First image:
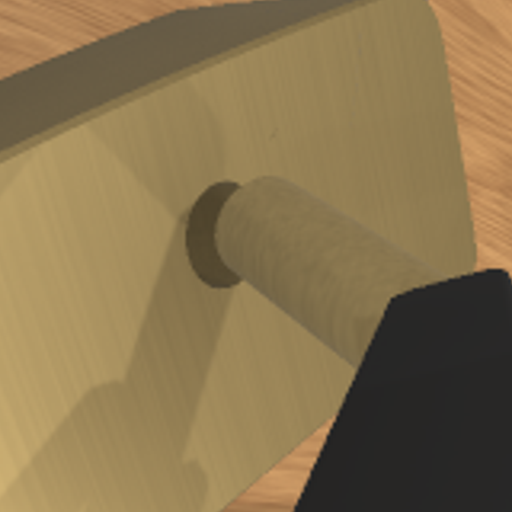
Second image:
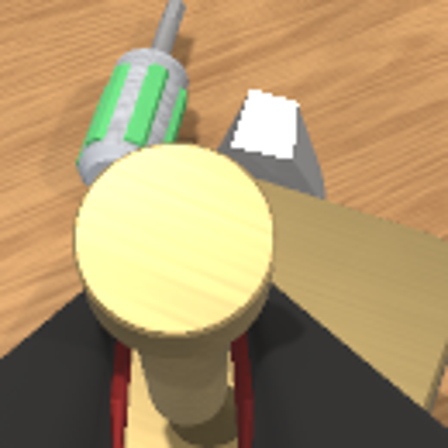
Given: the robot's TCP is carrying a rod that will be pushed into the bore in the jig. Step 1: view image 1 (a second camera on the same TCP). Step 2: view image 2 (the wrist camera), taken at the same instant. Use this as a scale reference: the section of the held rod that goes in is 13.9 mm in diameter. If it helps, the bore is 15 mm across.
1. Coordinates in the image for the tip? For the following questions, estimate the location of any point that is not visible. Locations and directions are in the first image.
(259,224)
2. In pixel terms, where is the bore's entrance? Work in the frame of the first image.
(225,235)
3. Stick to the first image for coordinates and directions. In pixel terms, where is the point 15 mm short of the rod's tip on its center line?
(317,264)
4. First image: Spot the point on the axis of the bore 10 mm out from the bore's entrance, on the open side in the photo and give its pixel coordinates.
(278,239)
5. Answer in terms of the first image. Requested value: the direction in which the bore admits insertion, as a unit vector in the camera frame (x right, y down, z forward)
[-0.84, -0.17, 0.52]
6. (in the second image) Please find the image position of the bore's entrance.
(208,413)
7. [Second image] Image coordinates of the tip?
(187,388)
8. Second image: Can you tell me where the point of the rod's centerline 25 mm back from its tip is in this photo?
(185,358)
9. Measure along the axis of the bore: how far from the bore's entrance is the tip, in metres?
0.0097 m
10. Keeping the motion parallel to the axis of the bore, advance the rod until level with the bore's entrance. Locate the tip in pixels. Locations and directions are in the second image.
(187,417)
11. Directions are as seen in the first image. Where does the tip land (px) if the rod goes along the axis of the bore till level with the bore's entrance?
(208,221)
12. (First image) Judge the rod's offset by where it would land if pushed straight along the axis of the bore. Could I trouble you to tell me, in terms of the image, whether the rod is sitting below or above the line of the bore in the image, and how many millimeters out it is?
Above, 1.7 mm
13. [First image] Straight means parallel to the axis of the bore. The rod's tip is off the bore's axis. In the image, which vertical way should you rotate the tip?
Down
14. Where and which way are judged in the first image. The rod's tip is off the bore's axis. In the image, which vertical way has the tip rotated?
Up
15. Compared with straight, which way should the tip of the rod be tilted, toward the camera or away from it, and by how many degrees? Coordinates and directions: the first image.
Toward the camera, 16.4°
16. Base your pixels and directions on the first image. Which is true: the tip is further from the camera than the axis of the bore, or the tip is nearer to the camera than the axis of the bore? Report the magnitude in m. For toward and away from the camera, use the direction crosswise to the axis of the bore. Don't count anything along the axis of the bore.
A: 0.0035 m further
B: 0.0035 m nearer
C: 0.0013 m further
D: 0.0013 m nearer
B
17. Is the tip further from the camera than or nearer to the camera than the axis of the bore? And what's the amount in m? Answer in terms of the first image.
0.0035 m nearer
